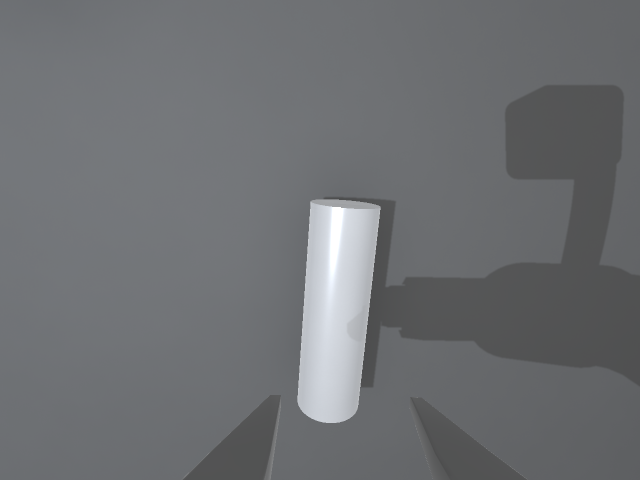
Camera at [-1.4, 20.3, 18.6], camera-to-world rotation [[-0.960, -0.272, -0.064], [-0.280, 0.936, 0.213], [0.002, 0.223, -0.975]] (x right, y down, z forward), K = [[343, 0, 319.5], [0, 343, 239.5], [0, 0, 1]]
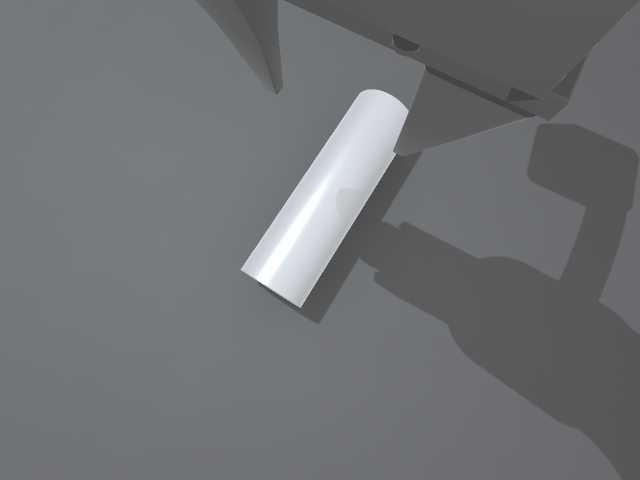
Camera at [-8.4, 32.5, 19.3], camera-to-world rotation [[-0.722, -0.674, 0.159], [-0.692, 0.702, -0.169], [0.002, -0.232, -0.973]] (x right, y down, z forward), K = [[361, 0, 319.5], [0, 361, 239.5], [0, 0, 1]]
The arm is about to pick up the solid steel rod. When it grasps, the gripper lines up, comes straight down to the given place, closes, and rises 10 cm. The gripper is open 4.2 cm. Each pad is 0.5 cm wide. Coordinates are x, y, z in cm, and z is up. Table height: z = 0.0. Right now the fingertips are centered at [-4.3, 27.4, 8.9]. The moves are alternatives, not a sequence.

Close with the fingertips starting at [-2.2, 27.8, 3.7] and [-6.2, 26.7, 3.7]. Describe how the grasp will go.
The fingers miss it, and close on air.

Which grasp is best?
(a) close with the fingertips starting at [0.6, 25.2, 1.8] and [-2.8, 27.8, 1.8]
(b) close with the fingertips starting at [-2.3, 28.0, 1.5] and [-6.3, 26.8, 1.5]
(b)

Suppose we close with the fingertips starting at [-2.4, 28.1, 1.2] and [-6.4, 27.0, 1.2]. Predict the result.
It's held firmly, and lifts cleanly.

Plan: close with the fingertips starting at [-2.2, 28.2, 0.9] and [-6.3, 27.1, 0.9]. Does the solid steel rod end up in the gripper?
Yes

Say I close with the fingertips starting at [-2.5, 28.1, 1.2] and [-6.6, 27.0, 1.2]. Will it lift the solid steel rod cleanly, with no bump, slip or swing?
Yes

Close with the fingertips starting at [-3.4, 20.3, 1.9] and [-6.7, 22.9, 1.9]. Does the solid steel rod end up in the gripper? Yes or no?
No

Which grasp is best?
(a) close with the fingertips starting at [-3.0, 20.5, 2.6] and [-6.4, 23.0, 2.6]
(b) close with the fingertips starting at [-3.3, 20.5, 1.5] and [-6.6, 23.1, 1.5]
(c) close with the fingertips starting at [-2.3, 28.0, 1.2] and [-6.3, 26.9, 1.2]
(c)

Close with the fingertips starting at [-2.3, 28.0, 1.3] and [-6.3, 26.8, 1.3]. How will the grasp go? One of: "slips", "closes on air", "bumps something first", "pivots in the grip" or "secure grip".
secure grip
